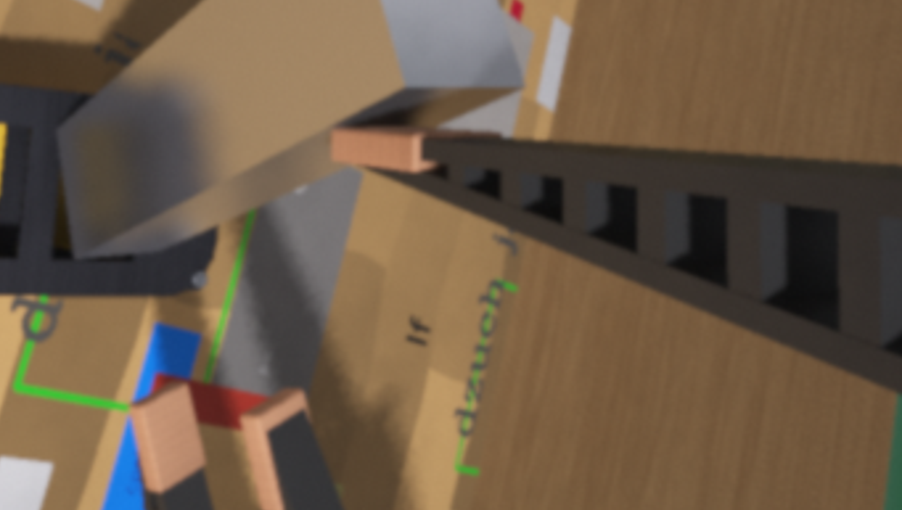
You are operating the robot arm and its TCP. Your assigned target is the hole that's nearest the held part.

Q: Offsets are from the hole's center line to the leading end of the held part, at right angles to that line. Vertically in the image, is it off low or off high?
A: High

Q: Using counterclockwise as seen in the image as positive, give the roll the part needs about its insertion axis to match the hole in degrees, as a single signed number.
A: -6

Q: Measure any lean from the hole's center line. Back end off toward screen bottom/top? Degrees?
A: Toward screen top, 21°

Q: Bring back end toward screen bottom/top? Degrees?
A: Toward screen bottom, 21°

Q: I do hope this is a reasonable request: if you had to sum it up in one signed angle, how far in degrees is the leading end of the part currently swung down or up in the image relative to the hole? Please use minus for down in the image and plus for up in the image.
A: -21°

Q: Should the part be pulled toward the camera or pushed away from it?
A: pushed
